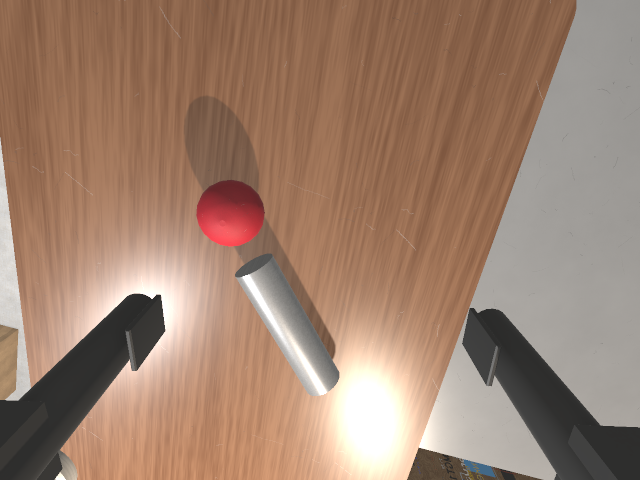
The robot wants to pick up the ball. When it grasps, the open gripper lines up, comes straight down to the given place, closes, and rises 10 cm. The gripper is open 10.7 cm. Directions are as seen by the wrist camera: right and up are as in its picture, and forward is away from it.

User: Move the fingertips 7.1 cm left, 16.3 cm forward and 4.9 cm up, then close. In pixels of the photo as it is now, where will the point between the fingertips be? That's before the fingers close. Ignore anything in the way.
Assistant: [228, 214]

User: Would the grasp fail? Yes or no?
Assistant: No

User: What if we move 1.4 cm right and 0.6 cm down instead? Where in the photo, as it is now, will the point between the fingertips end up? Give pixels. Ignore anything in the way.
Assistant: [352, 335]

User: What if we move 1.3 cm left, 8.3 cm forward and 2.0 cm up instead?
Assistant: [294, 254]
